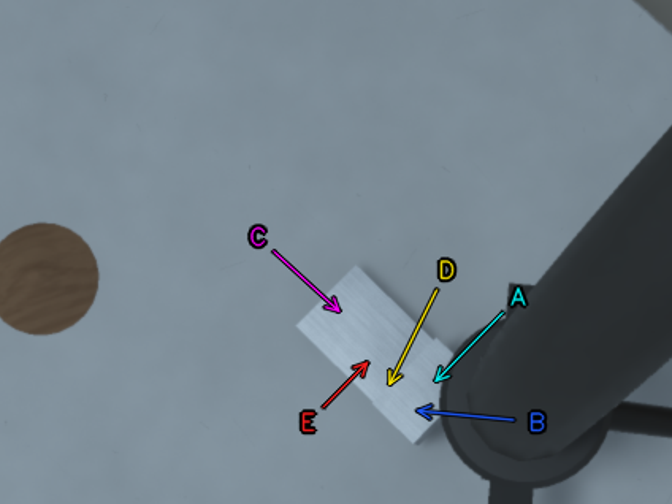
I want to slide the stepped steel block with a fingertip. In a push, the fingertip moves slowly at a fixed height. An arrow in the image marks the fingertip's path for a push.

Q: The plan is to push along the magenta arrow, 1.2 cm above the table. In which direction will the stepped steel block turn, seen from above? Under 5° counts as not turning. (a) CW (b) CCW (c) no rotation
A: c
